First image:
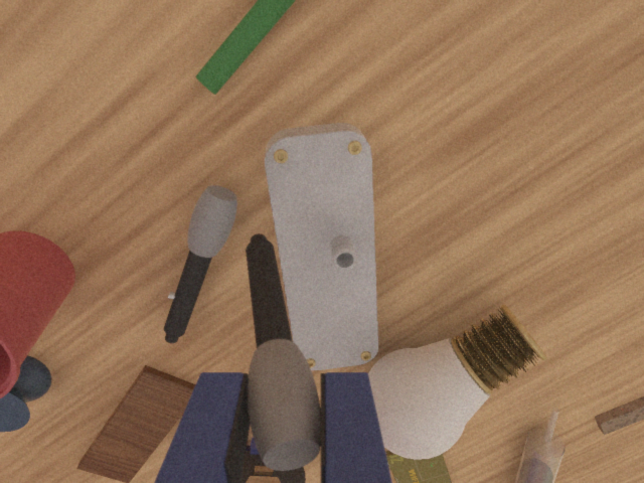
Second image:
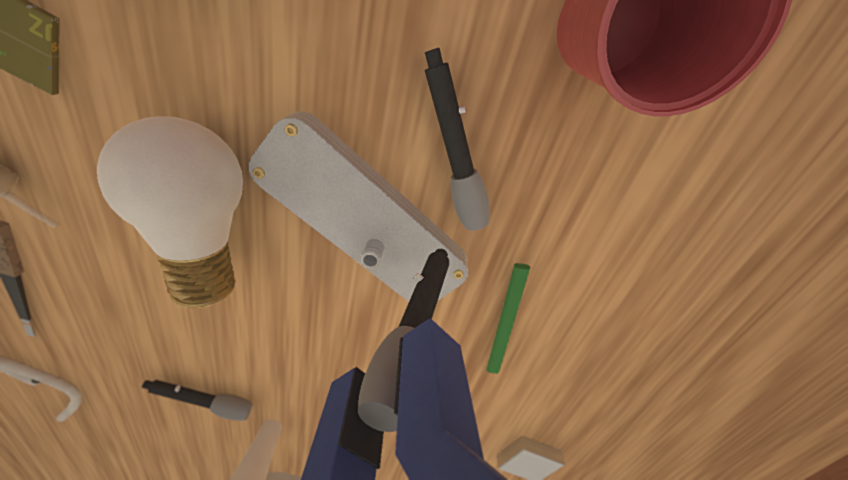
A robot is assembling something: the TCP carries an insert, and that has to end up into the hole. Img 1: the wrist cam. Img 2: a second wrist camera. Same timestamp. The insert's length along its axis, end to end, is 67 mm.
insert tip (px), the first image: x=258, y=240
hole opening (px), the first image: x=345, y=260
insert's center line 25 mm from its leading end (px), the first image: x=267, y=296
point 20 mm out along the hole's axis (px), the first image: x=354, y=295
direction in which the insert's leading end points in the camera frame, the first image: [-0.21, -0.58, 0.79]
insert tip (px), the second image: x=441, y=253
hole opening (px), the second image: x=370, y=260
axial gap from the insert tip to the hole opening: 0.58 cm
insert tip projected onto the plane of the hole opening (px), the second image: x=441, y=245
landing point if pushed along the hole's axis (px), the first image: x=259, y=231
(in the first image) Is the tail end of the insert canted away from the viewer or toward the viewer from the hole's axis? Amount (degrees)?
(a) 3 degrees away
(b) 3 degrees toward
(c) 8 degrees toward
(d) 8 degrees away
d
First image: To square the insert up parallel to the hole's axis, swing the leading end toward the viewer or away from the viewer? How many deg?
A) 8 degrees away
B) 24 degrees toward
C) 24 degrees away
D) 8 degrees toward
A
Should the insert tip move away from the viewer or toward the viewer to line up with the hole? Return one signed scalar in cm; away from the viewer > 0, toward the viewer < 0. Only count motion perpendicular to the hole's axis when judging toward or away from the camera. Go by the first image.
1.40
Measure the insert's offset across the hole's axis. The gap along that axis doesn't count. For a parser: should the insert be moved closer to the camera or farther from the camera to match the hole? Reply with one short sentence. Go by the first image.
It should be moved farther from the camera.
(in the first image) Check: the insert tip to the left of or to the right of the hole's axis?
left
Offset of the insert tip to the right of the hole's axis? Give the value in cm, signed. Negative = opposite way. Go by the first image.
-2.67
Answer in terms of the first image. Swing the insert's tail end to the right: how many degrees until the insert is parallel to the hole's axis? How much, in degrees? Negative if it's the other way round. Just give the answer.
-6
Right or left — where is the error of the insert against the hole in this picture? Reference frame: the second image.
Right
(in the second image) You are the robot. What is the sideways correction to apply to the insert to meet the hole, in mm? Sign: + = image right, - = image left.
-26.7 mm
